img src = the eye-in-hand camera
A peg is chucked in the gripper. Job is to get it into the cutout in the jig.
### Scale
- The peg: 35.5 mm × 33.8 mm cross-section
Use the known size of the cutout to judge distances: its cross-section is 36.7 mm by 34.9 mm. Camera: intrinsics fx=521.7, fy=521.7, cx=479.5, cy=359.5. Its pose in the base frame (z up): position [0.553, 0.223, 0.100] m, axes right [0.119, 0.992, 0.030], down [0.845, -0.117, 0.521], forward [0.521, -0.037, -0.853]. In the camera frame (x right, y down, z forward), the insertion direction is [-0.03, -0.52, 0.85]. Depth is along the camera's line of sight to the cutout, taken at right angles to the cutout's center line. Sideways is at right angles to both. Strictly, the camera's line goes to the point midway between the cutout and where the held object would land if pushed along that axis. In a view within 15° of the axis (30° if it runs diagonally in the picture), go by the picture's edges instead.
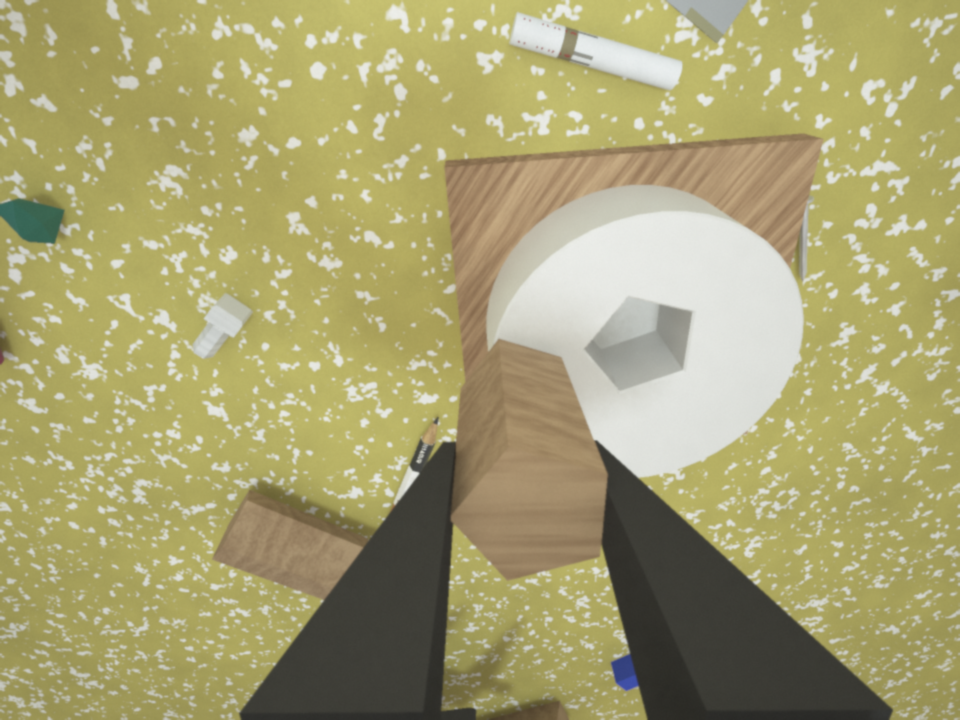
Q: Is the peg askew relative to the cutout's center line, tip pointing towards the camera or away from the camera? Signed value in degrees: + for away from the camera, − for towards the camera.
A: 10
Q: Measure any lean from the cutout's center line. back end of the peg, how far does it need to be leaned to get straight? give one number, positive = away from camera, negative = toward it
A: +10°
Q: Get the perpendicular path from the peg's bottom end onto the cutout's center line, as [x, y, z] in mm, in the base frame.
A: [-7.7, 43.7, 0.0]
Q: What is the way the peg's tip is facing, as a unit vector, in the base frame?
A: [0.17, 0.01, -0.98]
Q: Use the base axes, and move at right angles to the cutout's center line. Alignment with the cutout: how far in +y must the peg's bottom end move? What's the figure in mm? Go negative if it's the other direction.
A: 43.7
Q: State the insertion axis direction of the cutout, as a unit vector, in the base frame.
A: [0.00, 0.00, -1.00]
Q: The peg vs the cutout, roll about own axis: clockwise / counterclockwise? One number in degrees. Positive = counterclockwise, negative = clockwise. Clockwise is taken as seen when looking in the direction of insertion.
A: -3
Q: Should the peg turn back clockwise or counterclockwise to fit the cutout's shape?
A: counterclockwise
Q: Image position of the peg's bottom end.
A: [515, 387]
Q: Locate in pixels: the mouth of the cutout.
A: [642, 346]
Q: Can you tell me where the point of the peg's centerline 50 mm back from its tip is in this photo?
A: [527, 470]
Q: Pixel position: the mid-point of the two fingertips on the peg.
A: [519, 454]
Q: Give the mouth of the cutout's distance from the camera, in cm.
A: 18.4 cm
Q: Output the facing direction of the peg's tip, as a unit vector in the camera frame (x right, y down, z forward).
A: [0.00, -0.37, 0.93]
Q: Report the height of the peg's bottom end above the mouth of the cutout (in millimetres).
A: 4.5 mm
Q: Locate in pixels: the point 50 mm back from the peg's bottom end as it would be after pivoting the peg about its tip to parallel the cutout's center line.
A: [532, 497]
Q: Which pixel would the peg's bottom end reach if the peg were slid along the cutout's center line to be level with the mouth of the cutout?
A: [514, 380]
